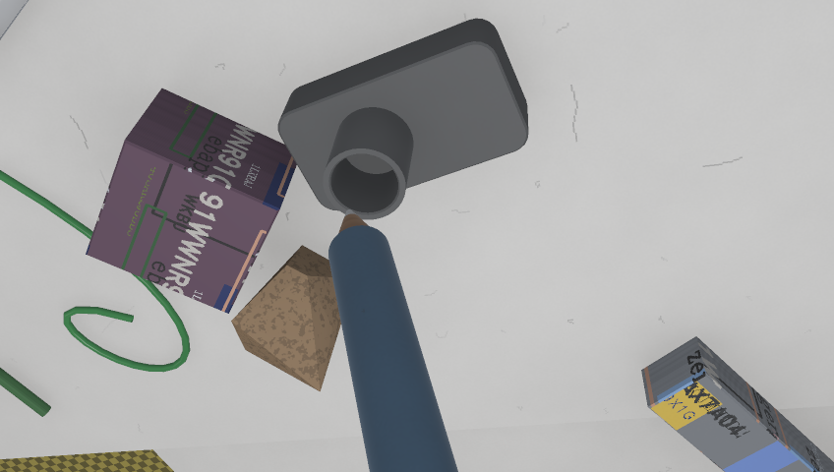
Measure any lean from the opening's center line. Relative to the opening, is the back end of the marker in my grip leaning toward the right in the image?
Yes

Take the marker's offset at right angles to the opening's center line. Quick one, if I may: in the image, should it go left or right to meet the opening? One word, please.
right

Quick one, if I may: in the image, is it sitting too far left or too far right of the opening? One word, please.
left

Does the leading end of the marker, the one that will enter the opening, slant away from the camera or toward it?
away

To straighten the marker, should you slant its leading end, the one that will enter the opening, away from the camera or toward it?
toward

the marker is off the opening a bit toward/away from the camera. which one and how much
away, 2.0 mm

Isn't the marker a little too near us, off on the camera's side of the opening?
No

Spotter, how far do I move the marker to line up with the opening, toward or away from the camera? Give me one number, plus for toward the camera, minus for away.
+2.0 mm
